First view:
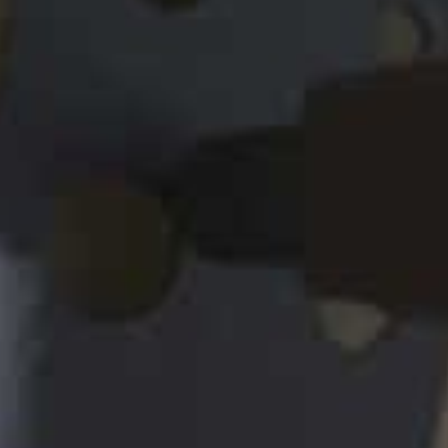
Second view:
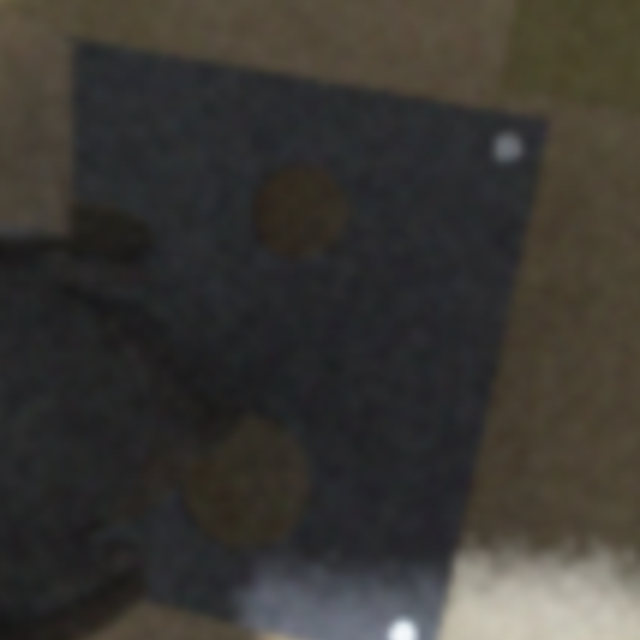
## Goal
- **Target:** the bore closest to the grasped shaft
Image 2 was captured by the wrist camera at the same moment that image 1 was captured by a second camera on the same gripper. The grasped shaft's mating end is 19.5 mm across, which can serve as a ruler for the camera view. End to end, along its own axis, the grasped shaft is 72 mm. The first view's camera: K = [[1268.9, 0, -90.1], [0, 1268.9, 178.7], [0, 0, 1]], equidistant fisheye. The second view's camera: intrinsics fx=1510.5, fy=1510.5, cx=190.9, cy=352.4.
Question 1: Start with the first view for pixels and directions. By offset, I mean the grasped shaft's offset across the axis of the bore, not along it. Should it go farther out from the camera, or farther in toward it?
Farther in toward the camera, 13.6 mm.

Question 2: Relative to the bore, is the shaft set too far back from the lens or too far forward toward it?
Too far back from the lens, 13.6 mm.

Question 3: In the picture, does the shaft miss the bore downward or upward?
It misses upward in the picture.

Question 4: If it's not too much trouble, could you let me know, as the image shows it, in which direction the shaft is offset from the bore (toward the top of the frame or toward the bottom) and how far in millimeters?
Toward the top of the frame, 8.0 mm
